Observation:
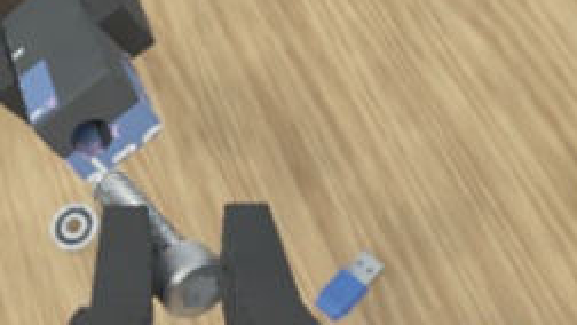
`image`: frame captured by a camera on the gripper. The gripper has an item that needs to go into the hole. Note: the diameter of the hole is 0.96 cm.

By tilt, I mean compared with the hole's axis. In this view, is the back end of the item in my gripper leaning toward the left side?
No

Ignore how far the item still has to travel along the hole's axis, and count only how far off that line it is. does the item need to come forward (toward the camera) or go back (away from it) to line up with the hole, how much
back, 11.1 mm

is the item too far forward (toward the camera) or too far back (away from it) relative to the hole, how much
too far forward, 11.1 mm
